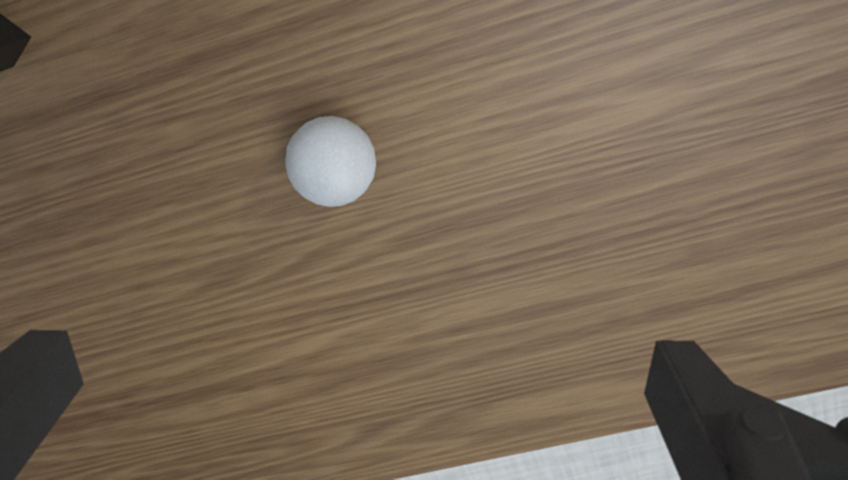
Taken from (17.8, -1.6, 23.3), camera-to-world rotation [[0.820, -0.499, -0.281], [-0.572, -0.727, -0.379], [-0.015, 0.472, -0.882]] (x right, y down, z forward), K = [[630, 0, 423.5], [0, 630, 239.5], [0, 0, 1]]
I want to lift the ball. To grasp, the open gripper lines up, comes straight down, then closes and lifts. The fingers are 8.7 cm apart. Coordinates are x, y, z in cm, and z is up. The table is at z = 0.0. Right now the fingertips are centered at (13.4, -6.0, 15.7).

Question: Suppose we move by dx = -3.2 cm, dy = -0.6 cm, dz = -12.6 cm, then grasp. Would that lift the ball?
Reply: No.

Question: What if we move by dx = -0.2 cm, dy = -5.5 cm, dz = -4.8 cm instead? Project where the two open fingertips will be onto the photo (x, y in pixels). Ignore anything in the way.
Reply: (335, 384) and (679, 390)

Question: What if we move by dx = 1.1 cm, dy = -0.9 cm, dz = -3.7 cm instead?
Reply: (238, 247) and (666, 254)

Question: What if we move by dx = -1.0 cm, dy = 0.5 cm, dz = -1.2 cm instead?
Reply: (50, 321) and (562, 329)

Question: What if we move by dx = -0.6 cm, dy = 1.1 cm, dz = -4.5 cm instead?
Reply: (124, 200) and (536, 206)
